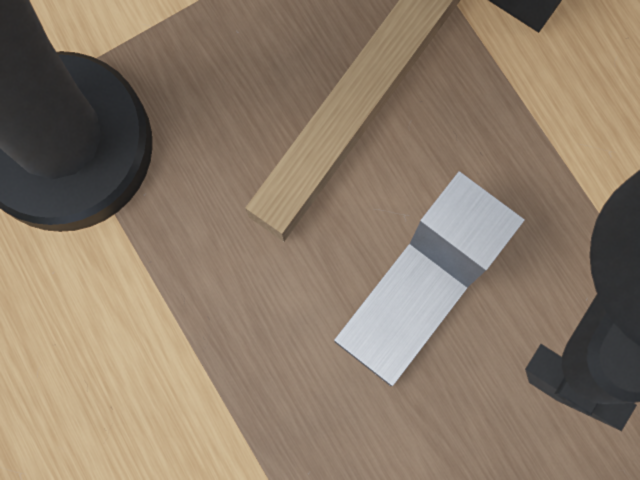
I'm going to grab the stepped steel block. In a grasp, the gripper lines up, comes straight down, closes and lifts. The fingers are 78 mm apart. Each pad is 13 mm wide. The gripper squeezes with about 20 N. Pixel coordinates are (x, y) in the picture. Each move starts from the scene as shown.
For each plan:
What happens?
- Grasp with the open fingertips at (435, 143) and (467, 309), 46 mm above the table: It's held firmly, and lifts cleanly.
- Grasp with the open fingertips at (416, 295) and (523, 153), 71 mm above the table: The fingers miss it, and close on air.
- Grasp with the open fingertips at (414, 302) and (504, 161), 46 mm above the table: It's held firmly, and lifts cleanly.
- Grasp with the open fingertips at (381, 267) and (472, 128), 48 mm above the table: It's held firmly, and lifts cleanly.
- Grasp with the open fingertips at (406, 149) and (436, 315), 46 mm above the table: It slips out as the fingers close.
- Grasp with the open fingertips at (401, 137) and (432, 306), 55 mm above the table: It slips out as the fingers close.
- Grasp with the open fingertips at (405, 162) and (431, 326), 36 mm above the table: It slips out as the fingers close.
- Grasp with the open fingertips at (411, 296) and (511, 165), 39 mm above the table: It's held firmly, and lifts cleanly.
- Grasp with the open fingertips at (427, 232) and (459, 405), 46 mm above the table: A finger hits the stepped steel block on the way in.
